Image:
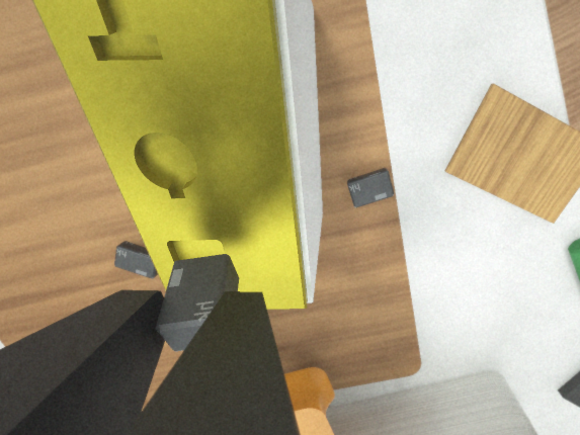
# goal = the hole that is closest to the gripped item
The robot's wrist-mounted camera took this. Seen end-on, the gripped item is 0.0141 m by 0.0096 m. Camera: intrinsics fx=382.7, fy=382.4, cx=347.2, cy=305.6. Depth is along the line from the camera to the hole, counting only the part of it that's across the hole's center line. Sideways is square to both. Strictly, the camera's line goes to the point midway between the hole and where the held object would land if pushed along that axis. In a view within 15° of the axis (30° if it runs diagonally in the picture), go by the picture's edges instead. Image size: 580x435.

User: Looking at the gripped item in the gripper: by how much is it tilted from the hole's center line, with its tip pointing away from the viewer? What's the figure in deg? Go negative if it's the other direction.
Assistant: -1
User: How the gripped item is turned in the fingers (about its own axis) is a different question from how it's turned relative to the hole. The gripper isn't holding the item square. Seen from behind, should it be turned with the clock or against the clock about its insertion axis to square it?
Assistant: It should be turned with the clock.
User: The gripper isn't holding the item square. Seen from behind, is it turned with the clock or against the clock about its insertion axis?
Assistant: It's turned against the clock.
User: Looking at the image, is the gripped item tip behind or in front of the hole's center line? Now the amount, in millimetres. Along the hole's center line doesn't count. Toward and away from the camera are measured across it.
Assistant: 4.0 mm in front
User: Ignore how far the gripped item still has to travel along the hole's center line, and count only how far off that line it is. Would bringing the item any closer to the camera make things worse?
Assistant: Yes
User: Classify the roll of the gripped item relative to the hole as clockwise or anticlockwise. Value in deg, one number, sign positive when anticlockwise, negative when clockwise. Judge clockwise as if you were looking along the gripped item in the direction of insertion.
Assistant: 5
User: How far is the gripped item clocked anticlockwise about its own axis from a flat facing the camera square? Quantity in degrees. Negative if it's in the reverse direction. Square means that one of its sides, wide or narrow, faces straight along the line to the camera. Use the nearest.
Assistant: 28
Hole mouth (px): (198, 255)
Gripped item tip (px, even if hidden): (208, 268)
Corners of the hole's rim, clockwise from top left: (165, 240), (220, 239), (229, 269), (177, 270)
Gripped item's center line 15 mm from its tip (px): (199, 312)
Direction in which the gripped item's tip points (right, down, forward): [-0.11, -0.75, 0.66]
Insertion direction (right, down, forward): [-0.03, -0.70, 0.71]
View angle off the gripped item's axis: 44°
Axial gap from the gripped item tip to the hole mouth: 8.0 mm
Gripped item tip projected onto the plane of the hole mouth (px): (214, 250)
